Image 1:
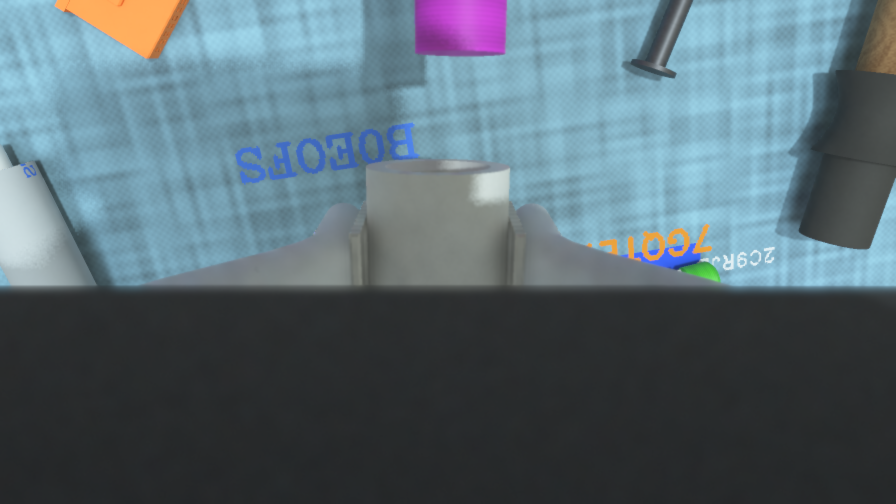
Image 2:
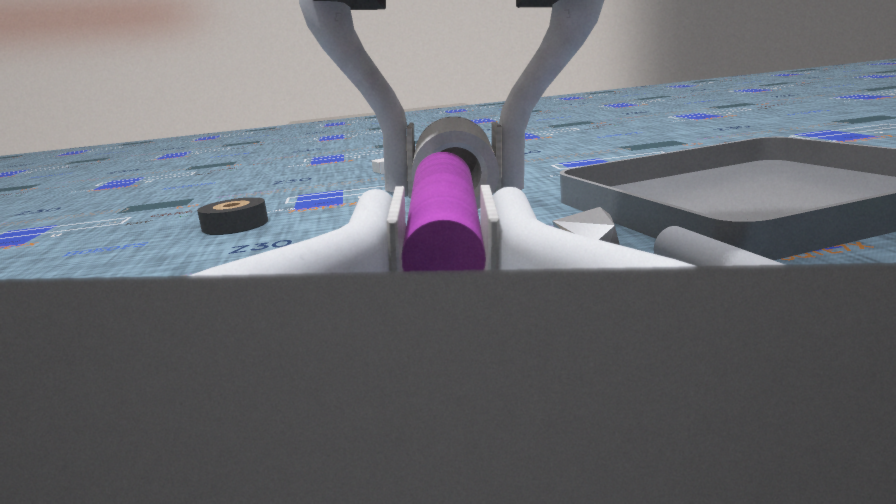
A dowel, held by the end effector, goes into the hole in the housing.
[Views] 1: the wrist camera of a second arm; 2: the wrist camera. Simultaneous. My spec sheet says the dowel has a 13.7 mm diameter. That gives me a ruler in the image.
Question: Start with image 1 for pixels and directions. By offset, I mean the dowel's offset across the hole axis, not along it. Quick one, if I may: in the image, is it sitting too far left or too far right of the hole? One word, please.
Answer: right

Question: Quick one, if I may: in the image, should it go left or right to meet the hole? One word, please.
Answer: left

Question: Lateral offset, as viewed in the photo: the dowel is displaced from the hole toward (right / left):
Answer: Right

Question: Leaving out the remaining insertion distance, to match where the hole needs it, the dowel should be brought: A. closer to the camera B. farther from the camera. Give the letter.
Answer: B

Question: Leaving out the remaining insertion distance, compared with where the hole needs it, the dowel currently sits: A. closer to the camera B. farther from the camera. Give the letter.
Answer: A

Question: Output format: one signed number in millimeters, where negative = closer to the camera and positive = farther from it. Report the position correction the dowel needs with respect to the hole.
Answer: 2.9
